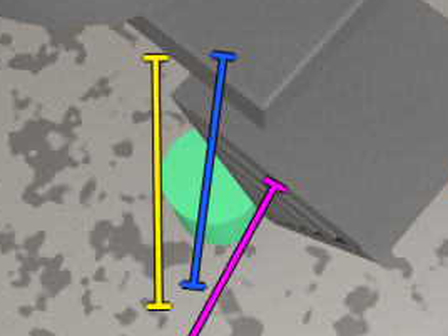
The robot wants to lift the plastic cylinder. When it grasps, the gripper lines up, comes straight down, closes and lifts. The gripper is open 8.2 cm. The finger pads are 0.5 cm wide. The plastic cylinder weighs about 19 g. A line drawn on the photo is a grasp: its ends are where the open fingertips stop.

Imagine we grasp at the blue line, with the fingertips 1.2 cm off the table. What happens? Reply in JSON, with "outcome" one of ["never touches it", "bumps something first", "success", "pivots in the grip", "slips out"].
{"outcome": "success"}
